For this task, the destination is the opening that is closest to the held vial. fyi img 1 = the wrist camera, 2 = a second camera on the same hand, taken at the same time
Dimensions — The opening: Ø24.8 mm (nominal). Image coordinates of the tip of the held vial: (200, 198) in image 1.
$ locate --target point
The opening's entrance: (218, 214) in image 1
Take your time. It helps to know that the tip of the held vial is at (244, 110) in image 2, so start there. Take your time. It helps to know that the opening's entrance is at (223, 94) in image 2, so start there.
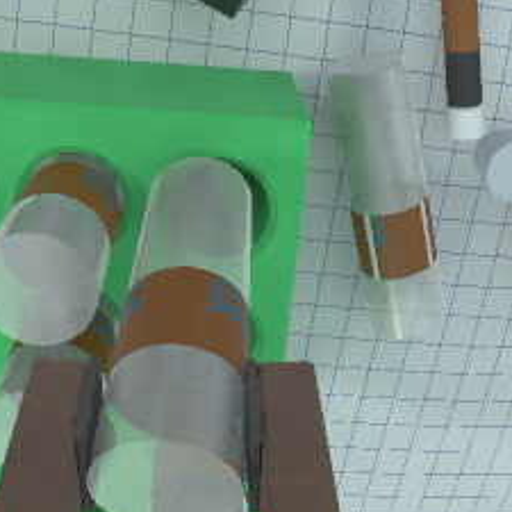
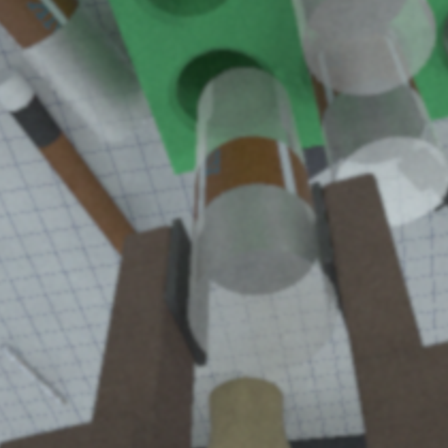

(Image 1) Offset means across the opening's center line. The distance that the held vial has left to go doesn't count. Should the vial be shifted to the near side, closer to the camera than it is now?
No

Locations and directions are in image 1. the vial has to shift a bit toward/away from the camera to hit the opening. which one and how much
away, 5.0 mm

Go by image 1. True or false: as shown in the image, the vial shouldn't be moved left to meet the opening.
True

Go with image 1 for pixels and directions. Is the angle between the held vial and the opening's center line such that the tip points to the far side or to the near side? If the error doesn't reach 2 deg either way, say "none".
near side

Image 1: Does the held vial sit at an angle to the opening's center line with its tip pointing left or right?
right

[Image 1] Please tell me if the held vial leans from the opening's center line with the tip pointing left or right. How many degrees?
right, 3 deg
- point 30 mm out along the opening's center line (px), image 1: (220, 268)
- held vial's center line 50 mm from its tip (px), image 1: (183, 342)
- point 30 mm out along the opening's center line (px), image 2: (225, 167)
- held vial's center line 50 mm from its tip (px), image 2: (253, 205)
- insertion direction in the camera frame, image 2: [-0.04, -0.58, 0.81]
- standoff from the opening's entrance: 2.4 mm
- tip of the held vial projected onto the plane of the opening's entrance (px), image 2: (244, 104)
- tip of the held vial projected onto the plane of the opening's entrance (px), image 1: (200, 195)

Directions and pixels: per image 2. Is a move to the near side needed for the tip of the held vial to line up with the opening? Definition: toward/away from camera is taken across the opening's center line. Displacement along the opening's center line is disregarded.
yes

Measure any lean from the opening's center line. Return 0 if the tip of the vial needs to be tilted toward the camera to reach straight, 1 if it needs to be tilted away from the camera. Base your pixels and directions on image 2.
0

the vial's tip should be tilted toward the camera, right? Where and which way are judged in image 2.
yes
